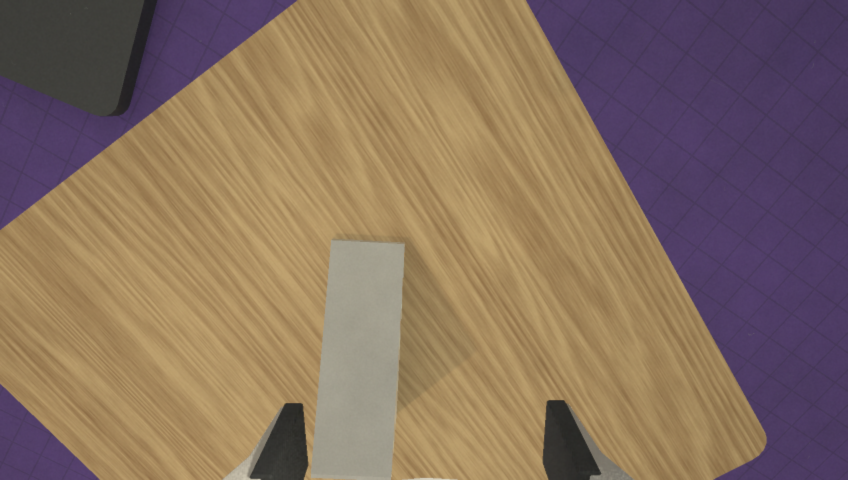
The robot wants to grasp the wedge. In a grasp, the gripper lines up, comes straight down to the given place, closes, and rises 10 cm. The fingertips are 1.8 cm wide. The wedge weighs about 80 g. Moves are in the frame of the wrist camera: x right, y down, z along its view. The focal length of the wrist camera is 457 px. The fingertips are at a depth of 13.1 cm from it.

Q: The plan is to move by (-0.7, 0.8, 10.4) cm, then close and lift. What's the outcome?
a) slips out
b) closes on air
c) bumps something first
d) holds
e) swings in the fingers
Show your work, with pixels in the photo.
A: Open fingertips: (343, 364) and (476, 362)
Their height above the table: 0.6 cm
Way in: a finger hits the wedge at (323, 420).
Answer: c

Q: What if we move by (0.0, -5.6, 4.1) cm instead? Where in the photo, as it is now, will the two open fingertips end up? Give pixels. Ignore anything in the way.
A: (334, 240) and (515, 238)

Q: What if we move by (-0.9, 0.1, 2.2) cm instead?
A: (297, 409) and (501, 406)

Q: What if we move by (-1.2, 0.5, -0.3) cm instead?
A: (259, 456) and (502, 454)

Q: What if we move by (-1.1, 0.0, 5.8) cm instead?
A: (315, 374) and (480, 373)
